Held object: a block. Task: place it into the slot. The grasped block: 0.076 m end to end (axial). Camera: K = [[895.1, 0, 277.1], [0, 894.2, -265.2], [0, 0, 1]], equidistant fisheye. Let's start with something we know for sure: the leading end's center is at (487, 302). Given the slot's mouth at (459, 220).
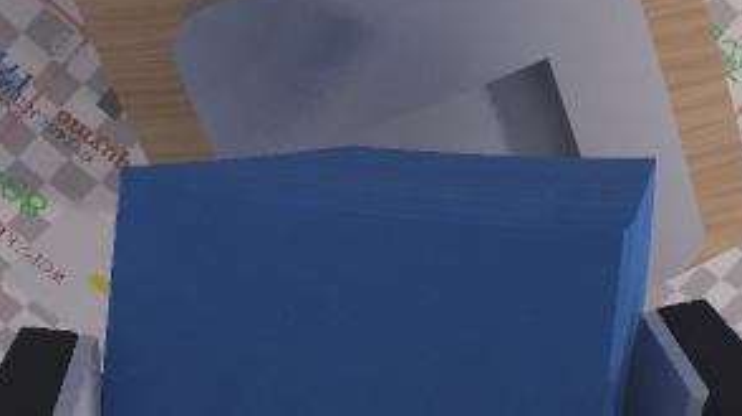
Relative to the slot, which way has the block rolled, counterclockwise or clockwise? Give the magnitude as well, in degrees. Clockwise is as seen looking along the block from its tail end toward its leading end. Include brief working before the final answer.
Across its leading end, its midline runs from (346, 285) to (638, 310)
Matched to the slot, that would run from (351, 334) to (633, 257)
So it's rolled about 21° clockwise
=> 21 deg clockwise
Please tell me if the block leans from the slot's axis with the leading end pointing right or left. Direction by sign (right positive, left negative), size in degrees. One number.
15
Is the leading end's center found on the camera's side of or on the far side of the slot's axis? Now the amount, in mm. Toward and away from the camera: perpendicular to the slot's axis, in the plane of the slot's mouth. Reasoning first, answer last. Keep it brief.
Leading end at (487, 302), slot at (459, 220)
Gap along the axis ≈ 31.1 mm
Pushed straight in, it lands at (460, 219)
Its miss has a component of 0.3 px towards the camera
Scale that way ≈ 3.89 px/mm
Offset = 0.3 / 3.89 = 0.1 mm
=> 0.1 mm to the camera's side
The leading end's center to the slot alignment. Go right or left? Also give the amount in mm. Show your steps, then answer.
Leading end at (487, 302), slot at (459, 220)
Gap along the axis ≈ 31.1 mm
Pushed straight in, it lands at (460, 219)
Its miss has a component of 1.0 px right
Scale that way ≈ 4.86 px/mm
Offset = 1.0 / 4.86 = 0.2 mm
=> 0.2 mm left
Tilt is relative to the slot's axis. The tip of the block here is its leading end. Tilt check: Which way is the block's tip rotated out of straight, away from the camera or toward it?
The tip is rotated 29° away from the camera.
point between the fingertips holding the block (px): (372, 400)
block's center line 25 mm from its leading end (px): (452, 336)
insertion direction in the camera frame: [0.02, 0.01, 1.00]
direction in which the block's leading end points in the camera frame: [0.42, 0.37, 0.83]
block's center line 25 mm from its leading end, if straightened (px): (516, 388)
